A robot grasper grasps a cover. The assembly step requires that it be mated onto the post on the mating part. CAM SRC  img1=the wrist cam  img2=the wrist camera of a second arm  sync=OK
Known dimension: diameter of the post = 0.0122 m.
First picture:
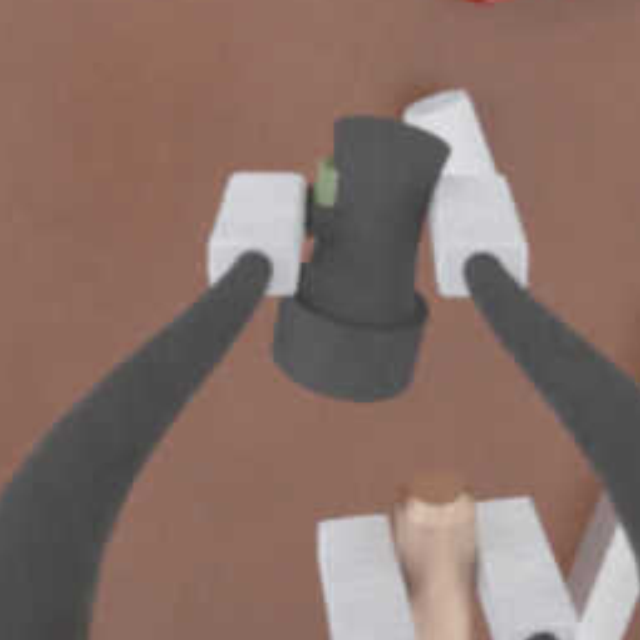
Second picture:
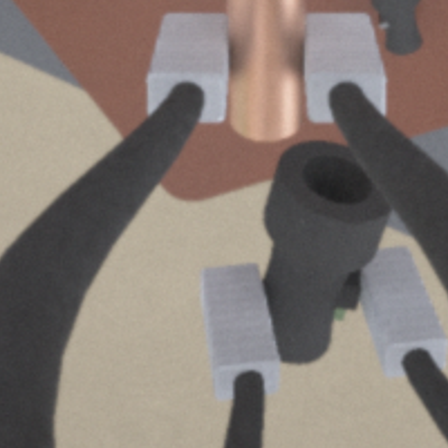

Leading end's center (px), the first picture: [341, 361]
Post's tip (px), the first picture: [436, 488]
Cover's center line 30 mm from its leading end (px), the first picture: [382, 181]
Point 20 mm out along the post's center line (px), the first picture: [435, 370]
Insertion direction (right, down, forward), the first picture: [0.03, 0.97, 0.24]
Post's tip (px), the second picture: [266, 127]
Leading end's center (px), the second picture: [336, 179]
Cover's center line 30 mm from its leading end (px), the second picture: [296, 300]
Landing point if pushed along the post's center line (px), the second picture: [339, 97]
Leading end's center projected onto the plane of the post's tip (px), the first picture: [344, 464]
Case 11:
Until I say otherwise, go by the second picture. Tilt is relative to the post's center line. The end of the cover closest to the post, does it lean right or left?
It leans right.
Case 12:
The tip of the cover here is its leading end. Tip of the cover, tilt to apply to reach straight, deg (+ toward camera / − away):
2°
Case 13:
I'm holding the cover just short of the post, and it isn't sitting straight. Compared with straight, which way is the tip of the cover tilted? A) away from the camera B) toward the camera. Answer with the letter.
A
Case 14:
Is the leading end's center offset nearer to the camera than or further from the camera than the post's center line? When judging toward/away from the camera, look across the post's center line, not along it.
Further
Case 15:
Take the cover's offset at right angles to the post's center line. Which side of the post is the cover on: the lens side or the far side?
the far side
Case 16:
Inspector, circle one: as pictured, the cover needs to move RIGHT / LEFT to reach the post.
Left
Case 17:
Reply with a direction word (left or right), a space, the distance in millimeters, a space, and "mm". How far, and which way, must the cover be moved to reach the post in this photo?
left 12 mm
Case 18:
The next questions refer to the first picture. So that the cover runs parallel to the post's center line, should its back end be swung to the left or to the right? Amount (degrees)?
Left, 13°
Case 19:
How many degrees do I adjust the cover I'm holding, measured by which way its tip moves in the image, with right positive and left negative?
13°
